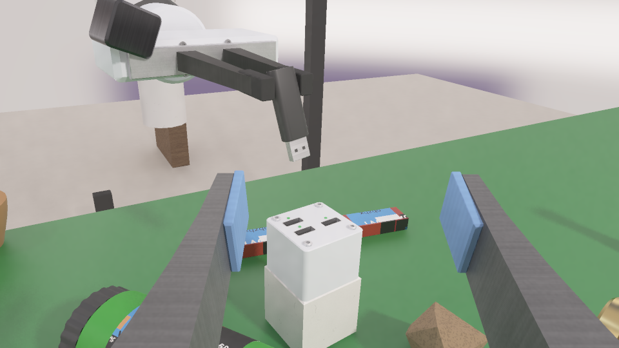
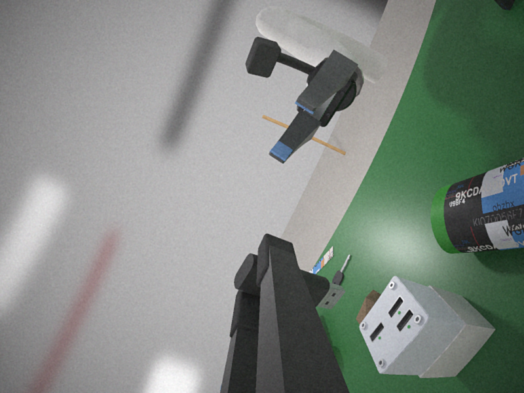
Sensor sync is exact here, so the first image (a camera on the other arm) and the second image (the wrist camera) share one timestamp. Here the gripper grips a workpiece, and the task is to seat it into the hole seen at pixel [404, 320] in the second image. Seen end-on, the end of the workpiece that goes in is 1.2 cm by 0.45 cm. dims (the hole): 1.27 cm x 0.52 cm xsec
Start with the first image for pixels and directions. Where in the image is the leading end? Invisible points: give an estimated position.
(300, 158)

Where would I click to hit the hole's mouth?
(293, 221)

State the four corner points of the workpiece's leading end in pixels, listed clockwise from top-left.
(289, 161), (306, 155), (310, 155), (293, 161)

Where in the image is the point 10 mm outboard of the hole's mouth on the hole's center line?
(293, 207)

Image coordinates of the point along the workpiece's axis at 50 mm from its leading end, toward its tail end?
(280, 70)

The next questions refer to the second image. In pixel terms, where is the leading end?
(336, 297)

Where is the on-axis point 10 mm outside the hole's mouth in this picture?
(392, 317)

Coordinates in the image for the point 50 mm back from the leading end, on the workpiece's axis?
(245, 272)

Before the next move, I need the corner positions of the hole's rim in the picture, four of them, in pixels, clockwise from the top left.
(409, 308), (413, 314), (400, 332), (396, 326)

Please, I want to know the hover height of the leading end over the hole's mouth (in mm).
44.7 mm

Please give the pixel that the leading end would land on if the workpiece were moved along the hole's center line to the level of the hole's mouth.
(400, 314)

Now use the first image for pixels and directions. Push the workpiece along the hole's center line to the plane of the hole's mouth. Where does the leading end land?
(298, 225)

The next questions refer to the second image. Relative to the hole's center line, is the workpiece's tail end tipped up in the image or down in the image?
Down

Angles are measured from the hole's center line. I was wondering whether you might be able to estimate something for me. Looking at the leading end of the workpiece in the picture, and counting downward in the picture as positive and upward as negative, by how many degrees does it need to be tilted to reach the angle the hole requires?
+1.9°

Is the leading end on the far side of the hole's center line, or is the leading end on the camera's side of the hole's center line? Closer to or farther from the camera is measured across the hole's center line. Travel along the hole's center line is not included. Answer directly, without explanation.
Far side

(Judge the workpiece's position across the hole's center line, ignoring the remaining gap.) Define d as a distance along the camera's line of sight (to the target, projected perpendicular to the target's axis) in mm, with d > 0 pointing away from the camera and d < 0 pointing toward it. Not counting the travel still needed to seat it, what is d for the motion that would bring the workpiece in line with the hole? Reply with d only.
-4.9

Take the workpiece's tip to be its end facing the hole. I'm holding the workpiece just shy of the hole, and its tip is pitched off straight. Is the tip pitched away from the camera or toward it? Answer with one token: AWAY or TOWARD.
AWAY

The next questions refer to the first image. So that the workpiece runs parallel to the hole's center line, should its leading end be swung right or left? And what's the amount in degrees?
Left, 13.6 deg
